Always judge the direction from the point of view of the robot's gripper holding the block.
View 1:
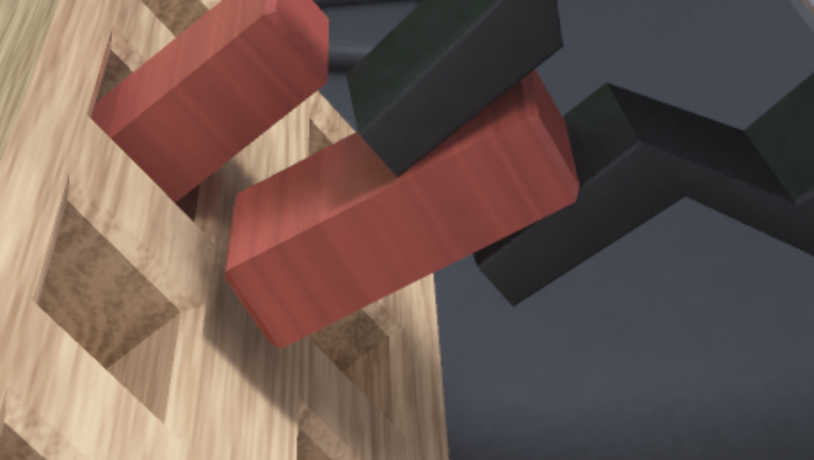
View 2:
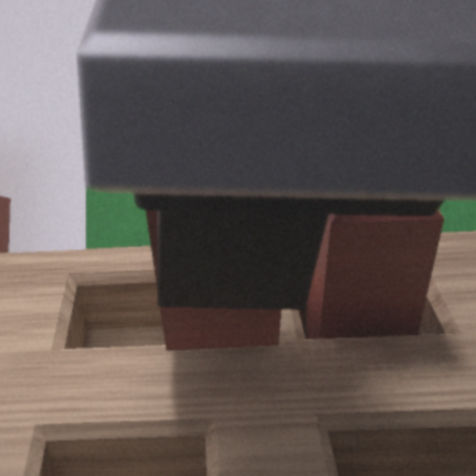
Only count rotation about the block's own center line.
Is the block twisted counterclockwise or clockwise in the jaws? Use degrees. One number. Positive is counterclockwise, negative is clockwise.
0
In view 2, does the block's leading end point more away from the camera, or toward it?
Away
